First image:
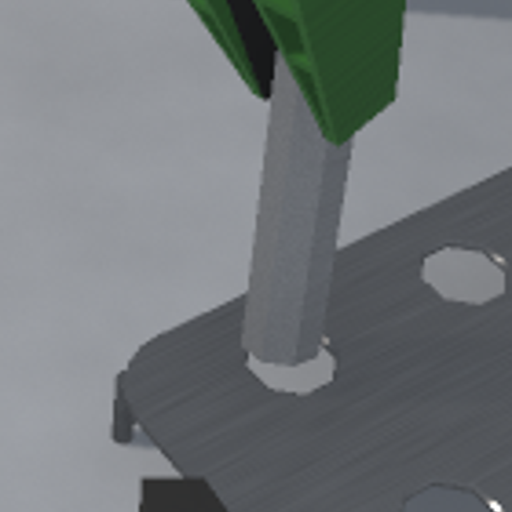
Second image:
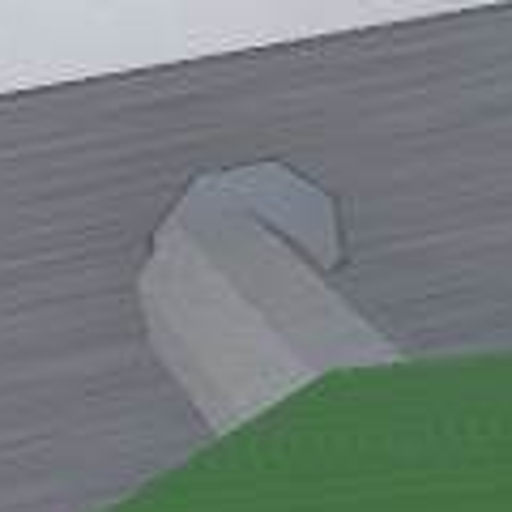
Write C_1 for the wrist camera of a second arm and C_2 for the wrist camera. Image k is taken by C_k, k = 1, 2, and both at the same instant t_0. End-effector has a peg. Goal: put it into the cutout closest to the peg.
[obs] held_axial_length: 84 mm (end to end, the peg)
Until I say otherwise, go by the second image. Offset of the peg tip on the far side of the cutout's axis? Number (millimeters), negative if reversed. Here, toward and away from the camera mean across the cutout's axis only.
-1.1
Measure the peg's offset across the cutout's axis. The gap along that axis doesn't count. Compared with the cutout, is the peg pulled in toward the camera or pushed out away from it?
Pulled in
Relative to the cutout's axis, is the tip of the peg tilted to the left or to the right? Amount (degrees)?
8 deg left
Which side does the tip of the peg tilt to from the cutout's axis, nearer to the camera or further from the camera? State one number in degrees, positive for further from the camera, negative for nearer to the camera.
8
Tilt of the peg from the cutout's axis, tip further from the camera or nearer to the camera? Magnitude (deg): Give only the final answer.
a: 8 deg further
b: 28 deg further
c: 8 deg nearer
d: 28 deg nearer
a
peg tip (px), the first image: [280, 341]
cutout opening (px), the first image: [292, 357]
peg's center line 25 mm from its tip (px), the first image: [294, 245]
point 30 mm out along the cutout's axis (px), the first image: [311, 262]
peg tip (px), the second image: [225, 291]
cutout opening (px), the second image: [251, 253]
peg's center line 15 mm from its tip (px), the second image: [267, 337]
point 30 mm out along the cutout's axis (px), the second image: [314, 401]
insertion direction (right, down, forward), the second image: [-0.33, -0.54, 0.77]
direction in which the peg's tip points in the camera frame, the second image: [-0.43, -0.37, 0.83]
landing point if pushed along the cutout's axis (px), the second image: [212, 258]
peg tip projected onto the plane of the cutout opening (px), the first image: [276, 363]
